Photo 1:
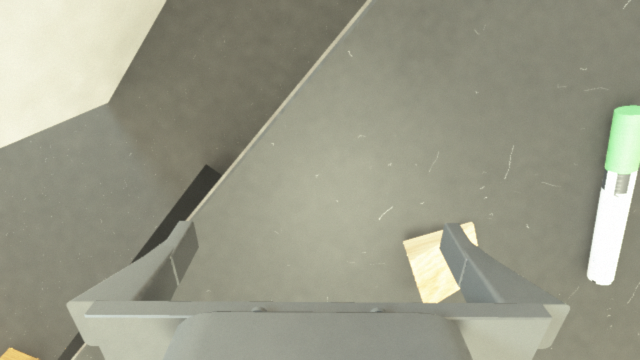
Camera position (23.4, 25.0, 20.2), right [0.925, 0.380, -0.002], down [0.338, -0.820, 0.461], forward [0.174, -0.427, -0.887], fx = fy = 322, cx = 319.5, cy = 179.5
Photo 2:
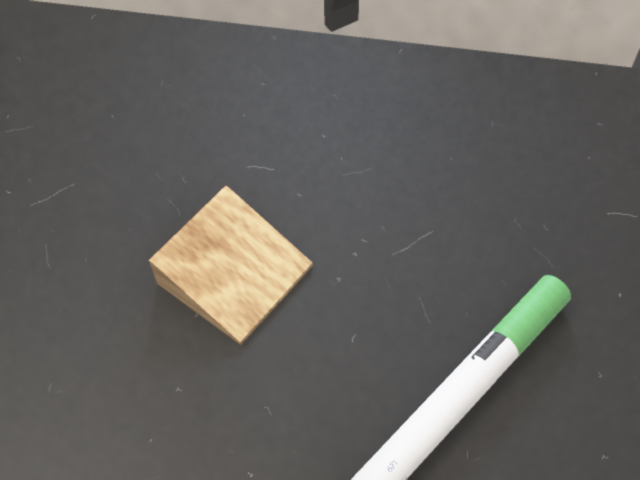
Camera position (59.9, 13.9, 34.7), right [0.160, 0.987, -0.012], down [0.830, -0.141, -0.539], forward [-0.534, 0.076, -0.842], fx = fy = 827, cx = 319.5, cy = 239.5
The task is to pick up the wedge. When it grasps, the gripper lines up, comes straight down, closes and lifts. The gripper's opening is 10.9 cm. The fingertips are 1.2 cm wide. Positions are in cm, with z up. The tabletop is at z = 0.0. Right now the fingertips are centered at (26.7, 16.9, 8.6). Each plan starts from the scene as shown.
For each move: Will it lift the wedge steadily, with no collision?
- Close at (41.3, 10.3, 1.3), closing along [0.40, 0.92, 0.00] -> No
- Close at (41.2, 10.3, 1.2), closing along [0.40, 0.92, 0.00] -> No
